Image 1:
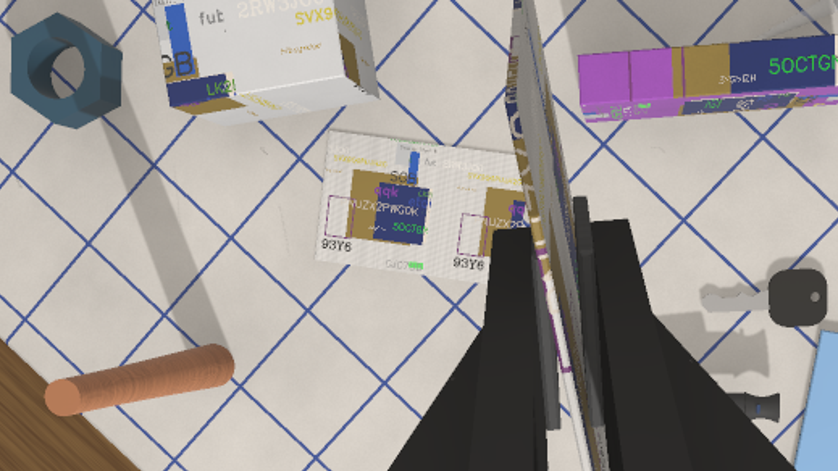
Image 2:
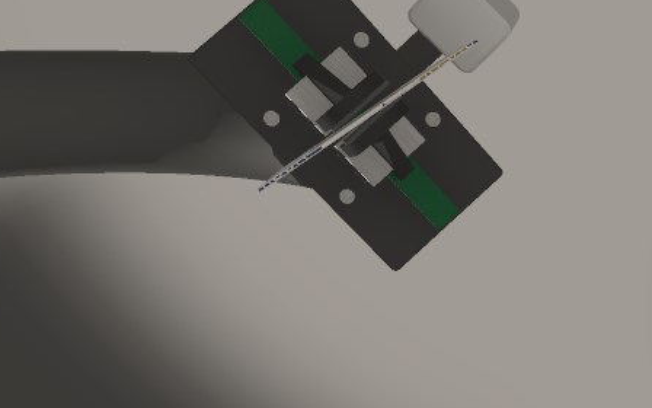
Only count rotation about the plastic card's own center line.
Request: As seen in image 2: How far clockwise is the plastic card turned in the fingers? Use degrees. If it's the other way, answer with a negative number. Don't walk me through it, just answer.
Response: 7

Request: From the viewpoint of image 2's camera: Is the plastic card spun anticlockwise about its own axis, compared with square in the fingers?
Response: No

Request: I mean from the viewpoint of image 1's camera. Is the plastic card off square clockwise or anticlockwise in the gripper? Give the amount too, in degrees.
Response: 7° anticlockwise
